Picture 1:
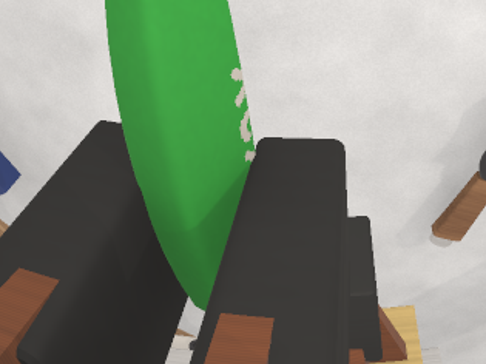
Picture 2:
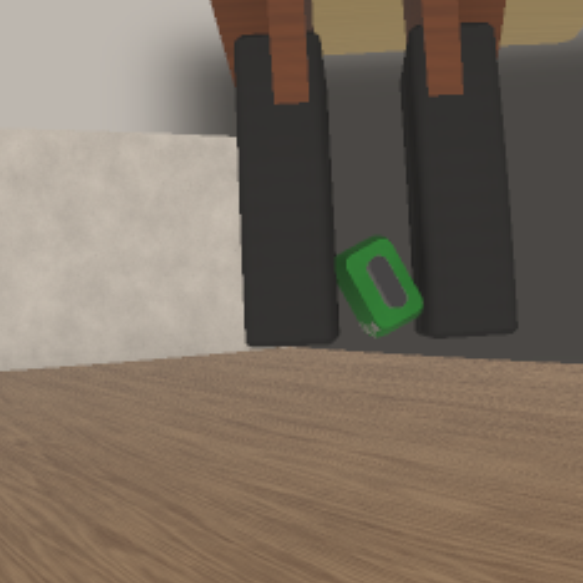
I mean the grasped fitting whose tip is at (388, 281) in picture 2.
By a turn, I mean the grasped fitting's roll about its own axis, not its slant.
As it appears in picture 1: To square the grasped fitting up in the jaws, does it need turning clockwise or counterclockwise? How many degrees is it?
26 degrees counterclockwise
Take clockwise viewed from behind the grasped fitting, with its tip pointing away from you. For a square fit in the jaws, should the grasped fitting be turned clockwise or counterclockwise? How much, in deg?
26 degrees counterclockwise
